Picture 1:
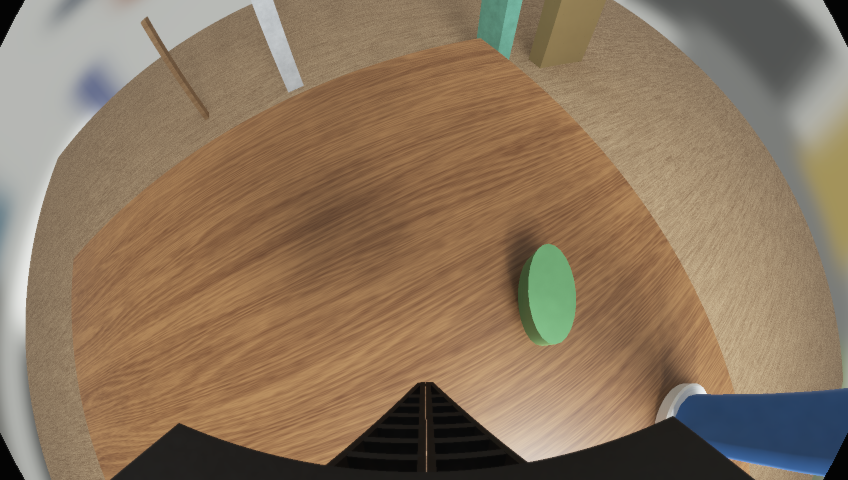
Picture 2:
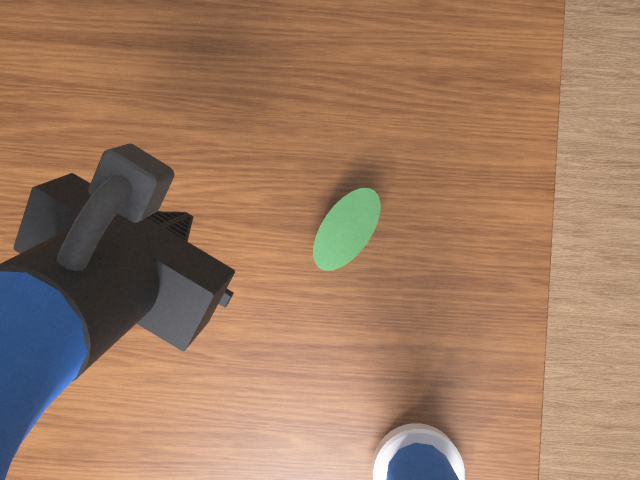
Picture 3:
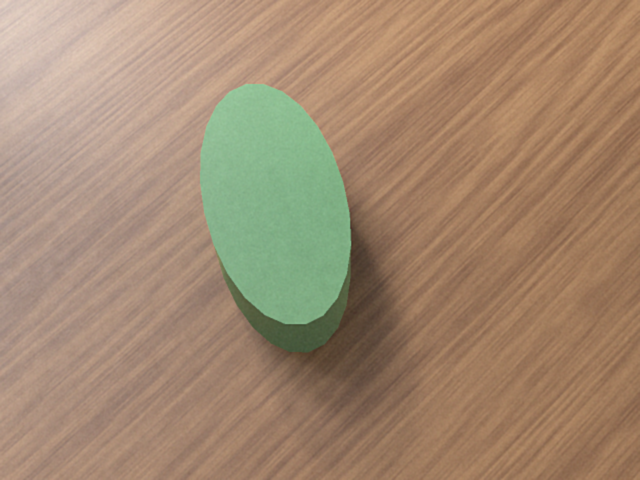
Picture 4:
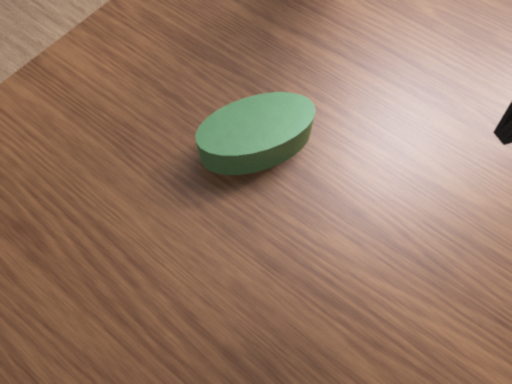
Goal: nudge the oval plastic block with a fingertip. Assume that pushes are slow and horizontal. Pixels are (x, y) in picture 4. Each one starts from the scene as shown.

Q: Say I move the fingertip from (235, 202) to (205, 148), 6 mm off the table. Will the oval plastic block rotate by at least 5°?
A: Yes.

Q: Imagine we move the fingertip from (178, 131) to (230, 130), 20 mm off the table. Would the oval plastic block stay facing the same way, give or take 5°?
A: Yes.

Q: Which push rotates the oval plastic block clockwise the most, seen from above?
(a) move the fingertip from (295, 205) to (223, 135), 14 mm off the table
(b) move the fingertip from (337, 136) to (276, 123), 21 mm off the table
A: (a)
